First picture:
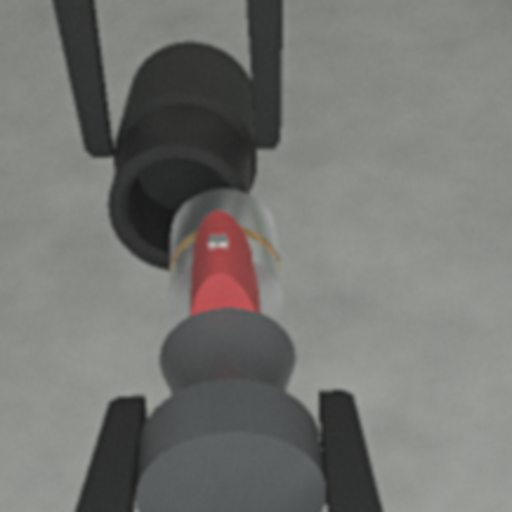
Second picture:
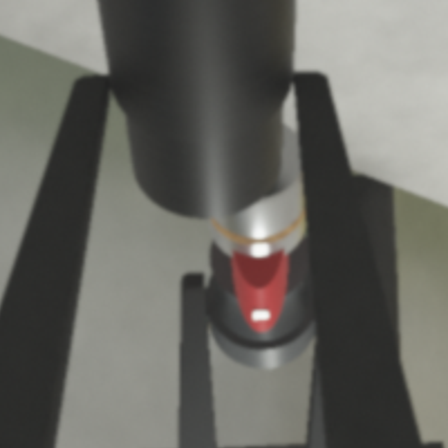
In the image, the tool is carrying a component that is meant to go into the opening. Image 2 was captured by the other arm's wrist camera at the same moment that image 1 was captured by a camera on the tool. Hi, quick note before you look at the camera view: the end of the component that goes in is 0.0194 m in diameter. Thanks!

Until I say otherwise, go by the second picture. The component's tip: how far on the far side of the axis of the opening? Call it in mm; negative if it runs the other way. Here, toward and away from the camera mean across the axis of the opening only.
3

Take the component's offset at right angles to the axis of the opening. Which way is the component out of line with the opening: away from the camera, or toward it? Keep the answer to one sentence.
It is out of line away from the camera.

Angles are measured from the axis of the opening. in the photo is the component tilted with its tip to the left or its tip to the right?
left

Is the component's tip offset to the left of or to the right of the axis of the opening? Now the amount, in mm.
right, 8 mm

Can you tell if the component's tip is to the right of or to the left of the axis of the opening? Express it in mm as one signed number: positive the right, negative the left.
8

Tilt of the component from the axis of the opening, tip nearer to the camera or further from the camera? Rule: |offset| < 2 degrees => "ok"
nearer
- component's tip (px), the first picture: (224, 231)
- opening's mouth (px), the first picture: (179, 211)
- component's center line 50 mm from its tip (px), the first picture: (229, 418)
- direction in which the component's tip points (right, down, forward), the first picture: [-0.08, -0.64, 0.76]
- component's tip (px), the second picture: (253, 155)
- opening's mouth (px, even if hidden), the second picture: (207, 156)
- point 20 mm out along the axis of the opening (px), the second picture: (211, 223)
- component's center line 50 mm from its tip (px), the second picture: (261, 283)
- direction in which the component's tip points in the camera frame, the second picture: [-0.04, -0.66, -0.75]
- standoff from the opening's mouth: 4 mm
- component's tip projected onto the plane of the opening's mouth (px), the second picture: (253, 143)
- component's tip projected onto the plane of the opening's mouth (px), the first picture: (224, 222)

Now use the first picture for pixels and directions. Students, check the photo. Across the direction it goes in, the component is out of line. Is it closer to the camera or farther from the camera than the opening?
Farther

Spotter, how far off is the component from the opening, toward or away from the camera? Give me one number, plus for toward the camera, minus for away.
-1 mm
